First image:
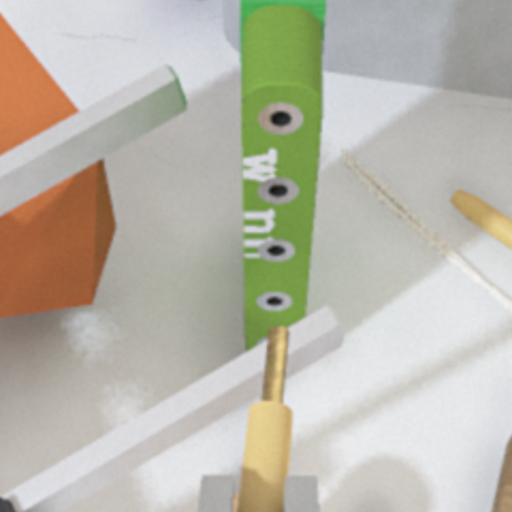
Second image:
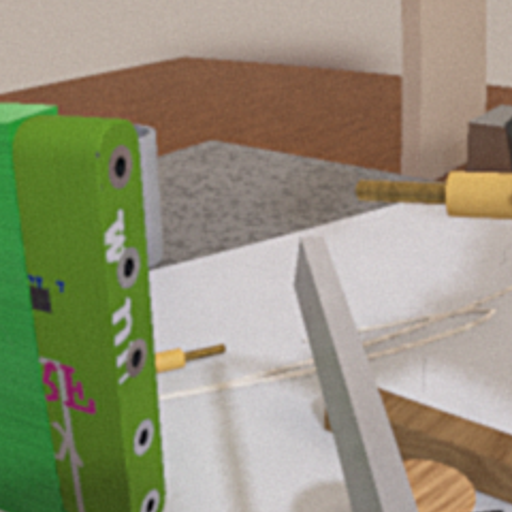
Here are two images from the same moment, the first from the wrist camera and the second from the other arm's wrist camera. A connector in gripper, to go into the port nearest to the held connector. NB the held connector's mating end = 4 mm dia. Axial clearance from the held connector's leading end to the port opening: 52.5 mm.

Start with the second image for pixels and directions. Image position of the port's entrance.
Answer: (120, 167)

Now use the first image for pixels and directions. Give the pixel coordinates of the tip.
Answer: (279, 330)

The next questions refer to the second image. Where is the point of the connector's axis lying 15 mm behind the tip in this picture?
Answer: (434, 193)

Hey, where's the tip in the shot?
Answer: (357, 190)

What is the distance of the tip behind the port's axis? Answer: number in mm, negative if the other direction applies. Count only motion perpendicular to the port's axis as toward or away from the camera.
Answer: -0.2

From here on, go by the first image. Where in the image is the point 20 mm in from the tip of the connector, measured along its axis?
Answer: (270, 422)

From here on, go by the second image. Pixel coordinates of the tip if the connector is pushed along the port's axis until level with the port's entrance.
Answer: (119, 168)

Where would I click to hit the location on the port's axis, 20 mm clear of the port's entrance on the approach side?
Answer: (203, 174)

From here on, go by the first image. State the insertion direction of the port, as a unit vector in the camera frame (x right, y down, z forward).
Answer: [0.00, -0.87, 0.49]

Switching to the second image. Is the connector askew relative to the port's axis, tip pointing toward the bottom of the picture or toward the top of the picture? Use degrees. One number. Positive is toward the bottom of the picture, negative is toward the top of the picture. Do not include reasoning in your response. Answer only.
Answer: 2

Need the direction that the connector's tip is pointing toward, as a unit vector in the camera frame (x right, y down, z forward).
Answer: [-0.81, -0.02, 0.58]

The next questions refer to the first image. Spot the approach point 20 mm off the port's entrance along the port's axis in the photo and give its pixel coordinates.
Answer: (280, 192)

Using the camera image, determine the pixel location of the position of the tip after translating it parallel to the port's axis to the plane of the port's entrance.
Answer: (279, 119)

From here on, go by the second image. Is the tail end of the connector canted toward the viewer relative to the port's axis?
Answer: Yes

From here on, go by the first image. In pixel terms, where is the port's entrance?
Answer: (280, 118)

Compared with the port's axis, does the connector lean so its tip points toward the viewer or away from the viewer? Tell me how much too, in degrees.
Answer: 4 degrees away

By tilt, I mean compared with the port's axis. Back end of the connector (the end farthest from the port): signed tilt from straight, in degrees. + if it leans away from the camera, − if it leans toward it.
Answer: -4°
